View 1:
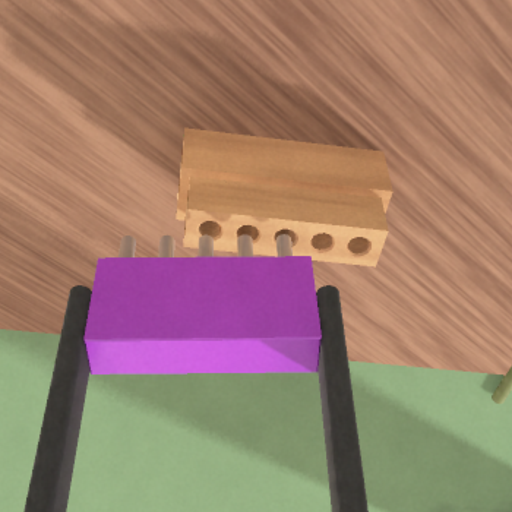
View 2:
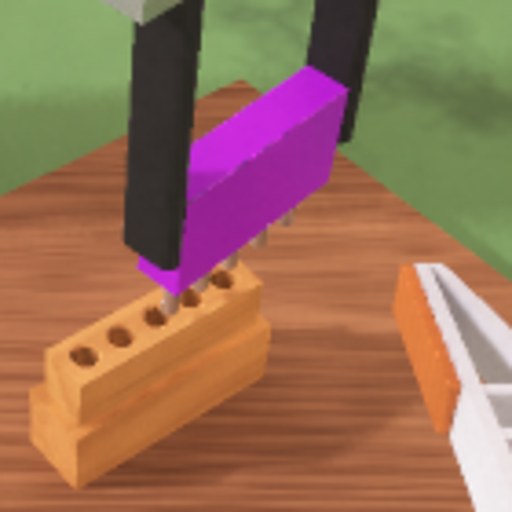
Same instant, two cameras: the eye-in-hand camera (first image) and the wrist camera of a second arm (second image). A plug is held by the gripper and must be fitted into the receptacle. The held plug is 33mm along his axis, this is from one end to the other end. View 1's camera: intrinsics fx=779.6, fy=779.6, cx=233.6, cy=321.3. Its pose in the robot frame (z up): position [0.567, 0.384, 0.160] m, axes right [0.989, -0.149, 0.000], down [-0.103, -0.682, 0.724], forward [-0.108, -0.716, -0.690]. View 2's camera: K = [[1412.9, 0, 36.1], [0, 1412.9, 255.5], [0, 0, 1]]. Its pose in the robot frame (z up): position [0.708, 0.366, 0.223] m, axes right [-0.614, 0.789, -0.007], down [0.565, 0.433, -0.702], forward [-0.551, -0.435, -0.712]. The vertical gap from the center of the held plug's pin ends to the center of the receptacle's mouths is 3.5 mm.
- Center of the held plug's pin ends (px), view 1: [206, 240]
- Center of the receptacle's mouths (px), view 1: [284, 239]
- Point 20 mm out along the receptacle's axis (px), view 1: [289, 306]
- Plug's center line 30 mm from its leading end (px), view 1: [203, 345]
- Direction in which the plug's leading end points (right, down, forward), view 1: [-0.01, -0.70, 0.71]
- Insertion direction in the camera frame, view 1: [0.00, -0.72, 0.69]
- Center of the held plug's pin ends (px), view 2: [229, 263]
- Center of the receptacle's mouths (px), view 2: [156, 315]
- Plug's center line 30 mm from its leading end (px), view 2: [248, 142]
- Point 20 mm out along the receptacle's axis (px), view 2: [163, 236]
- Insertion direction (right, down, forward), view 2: [0.01, 0.70, 0.71]
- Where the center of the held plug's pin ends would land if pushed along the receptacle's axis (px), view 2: [227, 276]
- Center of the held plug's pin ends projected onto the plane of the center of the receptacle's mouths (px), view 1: [206, 230]

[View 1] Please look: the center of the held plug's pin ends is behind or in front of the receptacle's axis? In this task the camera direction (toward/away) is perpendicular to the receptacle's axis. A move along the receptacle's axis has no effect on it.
In front

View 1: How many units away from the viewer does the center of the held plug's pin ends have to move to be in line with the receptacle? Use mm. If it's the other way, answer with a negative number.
2.8

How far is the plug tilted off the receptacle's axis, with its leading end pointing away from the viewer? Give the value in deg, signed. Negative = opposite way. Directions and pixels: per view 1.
2

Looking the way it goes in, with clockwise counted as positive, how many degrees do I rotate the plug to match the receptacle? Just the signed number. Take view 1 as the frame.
+8

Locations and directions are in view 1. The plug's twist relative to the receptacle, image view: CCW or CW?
CCW

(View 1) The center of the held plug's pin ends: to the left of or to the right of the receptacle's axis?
Left

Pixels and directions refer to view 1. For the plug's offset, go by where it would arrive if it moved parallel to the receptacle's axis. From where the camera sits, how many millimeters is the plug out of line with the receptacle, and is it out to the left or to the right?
16.5 mm, to the left

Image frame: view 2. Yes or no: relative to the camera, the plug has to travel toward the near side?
Yes

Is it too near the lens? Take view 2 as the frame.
No
